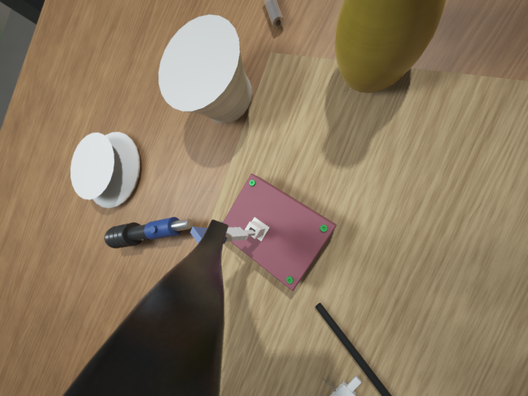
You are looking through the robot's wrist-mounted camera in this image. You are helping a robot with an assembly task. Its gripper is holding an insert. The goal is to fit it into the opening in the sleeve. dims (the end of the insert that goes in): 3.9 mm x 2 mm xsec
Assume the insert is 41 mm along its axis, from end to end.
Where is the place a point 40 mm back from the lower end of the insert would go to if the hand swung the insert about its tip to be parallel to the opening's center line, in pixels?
(220, 240)
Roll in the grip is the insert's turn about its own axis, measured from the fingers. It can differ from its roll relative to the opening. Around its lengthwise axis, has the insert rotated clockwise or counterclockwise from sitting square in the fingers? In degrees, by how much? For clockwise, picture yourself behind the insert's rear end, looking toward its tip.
Unclear from this view: somewhere between 6° clockwise and 37° counterclockwise. I'd look again from closer, or from another side.
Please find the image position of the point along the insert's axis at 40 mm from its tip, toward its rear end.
(198, 236)
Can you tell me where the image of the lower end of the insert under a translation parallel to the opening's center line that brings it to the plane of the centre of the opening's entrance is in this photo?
(254, 232)
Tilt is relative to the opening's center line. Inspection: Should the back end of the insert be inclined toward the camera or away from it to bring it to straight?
The back end should be inclined 19° toward the camera.
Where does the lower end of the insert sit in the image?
(253, 232)
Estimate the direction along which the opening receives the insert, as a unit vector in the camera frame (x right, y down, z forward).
[0.35, 0.07, 0.93]
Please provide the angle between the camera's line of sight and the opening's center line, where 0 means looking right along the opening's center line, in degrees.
23°
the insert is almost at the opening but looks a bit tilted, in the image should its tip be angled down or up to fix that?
its tip should be angled up.
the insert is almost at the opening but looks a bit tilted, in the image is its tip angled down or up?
its tip is angled down.
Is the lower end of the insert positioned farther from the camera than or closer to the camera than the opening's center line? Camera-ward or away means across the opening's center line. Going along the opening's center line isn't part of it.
closer
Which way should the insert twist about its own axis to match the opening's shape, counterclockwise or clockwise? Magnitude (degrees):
Can't tell exactly from this view: somewhere between 9° clockwise and 33° counterclockwise. I'd look again from closer, or from another side.
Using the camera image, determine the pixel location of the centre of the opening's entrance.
(252, 230)
